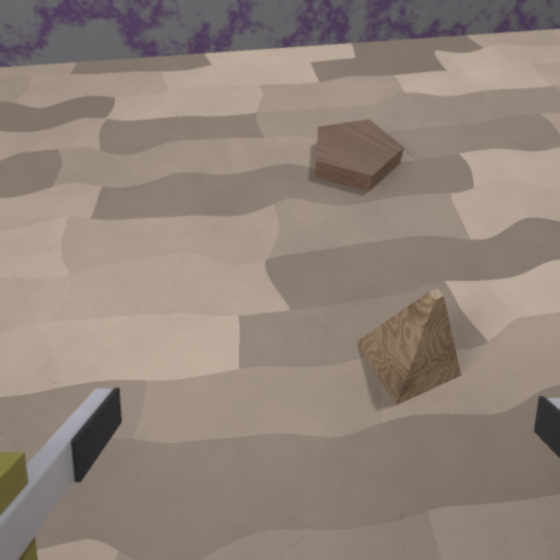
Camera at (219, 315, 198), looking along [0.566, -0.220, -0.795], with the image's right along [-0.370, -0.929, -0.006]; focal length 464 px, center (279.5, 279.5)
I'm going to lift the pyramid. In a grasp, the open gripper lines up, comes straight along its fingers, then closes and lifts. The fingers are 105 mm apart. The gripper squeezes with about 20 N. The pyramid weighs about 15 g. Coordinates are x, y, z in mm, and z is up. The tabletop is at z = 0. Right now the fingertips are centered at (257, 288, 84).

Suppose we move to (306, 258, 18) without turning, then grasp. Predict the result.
A finger hits the pyramid on the way in.
